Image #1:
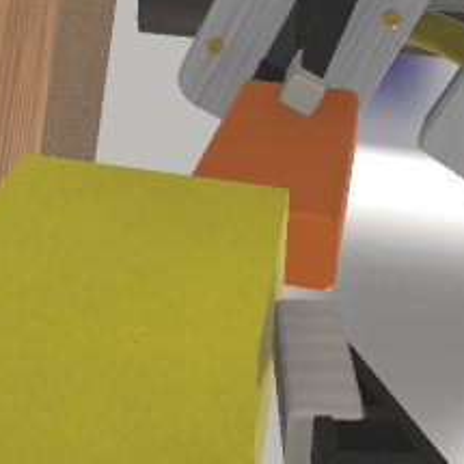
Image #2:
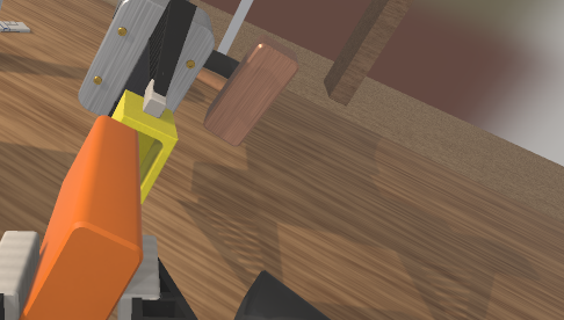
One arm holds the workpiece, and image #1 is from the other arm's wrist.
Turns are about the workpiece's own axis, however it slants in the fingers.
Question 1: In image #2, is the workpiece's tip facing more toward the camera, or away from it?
away

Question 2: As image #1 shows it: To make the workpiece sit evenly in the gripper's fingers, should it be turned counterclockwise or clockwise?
clockwise

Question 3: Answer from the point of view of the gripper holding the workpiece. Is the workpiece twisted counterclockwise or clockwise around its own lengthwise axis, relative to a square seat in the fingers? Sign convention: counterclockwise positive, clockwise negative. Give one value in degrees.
-26
